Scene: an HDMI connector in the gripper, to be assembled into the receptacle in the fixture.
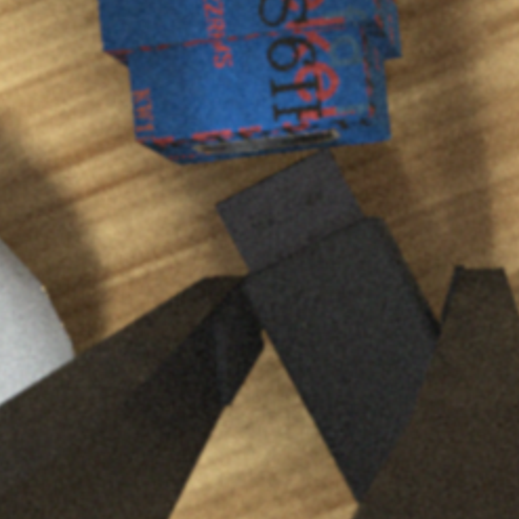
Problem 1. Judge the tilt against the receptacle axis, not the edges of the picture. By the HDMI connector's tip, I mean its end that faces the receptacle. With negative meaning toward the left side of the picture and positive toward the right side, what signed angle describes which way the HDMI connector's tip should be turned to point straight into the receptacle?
+22°

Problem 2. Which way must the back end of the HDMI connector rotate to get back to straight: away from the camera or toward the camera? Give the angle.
Toward the camera, 4°

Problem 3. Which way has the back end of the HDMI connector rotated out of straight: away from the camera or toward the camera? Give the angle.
Away from the camera, 4°

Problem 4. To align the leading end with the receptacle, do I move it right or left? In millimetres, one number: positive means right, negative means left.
-0.1
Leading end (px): (273, 175)
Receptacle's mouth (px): (269, 142)
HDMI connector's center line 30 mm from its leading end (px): (399, 413)
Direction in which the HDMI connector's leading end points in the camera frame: [-0.46, -0.89, -0.07]
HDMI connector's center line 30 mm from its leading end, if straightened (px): (301, 444)
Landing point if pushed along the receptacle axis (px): (269, 142)
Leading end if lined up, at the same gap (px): (272, 175)
